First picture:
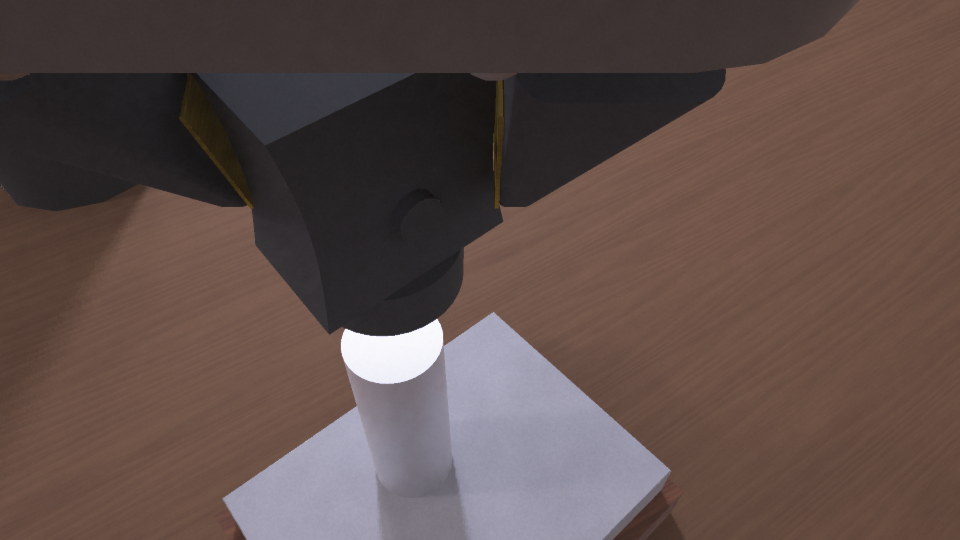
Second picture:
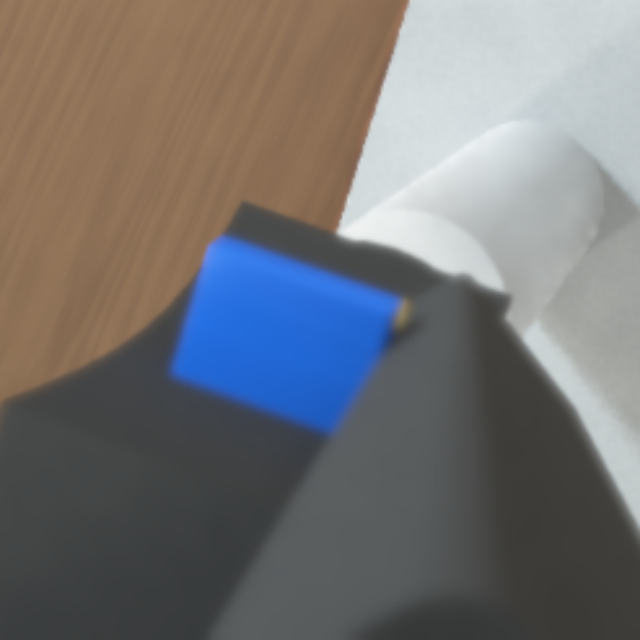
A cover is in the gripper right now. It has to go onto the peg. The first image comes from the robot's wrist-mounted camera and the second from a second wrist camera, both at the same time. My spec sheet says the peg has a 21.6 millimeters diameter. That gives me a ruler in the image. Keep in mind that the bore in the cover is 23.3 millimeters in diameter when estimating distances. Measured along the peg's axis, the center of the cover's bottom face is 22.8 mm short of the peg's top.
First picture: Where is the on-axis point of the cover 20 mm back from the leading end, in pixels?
[376, 196]
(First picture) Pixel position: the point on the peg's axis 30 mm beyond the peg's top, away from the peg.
[374, 239]
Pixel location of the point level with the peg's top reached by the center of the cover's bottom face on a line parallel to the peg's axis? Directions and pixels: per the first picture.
[400, 344]
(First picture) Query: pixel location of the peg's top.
[392, 339]
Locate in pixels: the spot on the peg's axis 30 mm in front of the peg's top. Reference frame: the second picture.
[296, 421]
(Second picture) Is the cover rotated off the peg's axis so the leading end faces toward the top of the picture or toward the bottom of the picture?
up
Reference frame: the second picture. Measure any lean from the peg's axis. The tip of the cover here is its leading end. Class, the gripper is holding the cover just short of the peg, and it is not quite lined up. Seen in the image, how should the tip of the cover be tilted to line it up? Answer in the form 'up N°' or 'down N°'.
down 4°
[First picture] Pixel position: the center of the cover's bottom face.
[388, 272]
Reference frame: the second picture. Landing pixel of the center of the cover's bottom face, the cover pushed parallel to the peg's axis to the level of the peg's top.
[426, 317]
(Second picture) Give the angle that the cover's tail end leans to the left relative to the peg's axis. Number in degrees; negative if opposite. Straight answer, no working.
-4
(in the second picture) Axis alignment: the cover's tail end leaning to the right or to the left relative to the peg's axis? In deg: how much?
right, 4 degrees
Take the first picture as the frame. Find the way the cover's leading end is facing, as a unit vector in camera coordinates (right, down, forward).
[-0.02, 0.60, 0.80]
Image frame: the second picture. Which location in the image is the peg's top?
[406, 315]
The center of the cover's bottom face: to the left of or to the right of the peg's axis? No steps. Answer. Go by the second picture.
right
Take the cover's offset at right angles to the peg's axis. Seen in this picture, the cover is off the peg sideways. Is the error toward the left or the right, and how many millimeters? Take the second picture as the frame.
Toward the right, 2.2 mm
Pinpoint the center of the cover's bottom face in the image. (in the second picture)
[351, 394]
